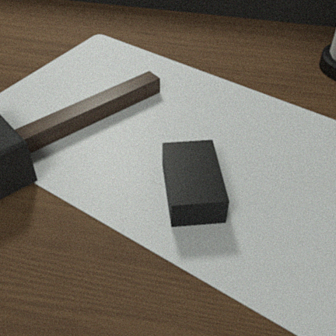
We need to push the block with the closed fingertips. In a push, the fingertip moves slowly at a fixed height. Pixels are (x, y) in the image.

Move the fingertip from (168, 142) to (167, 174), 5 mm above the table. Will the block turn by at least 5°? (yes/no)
yes
